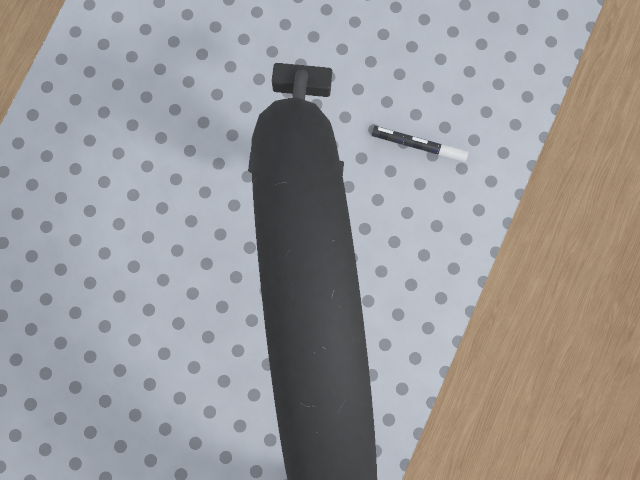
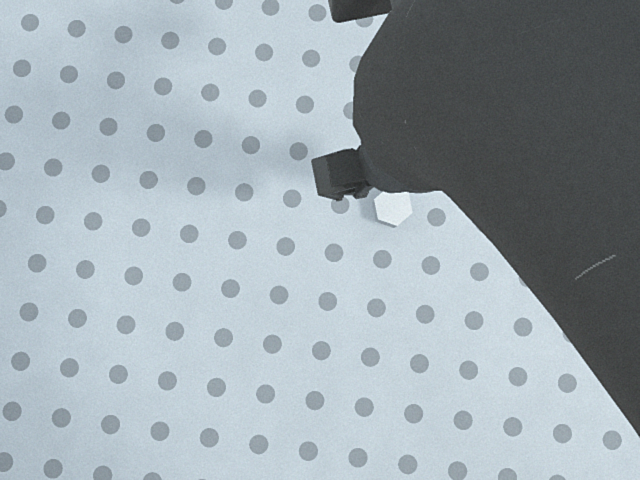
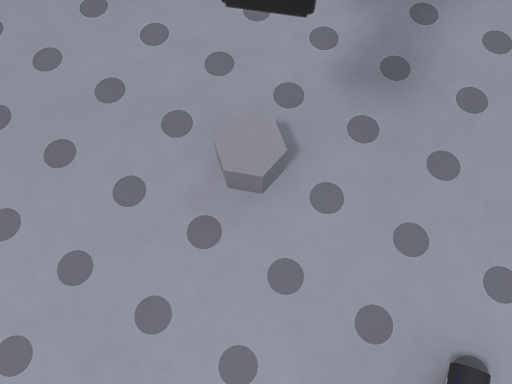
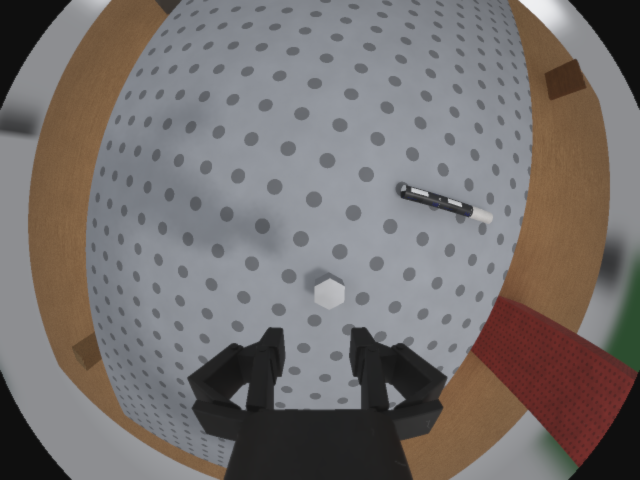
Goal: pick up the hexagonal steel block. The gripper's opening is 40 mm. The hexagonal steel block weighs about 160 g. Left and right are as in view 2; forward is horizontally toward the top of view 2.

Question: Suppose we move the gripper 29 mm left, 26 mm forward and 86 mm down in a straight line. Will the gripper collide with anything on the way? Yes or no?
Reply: No
